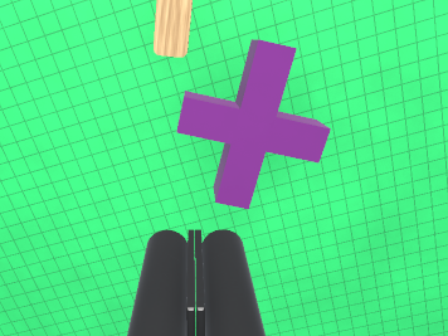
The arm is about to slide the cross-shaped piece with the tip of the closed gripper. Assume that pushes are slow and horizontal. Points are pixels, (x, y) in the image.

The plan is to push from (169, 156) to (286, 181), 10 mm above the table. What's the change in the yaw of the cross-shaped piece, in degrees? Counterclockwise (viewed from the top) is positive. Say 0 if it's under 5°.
53
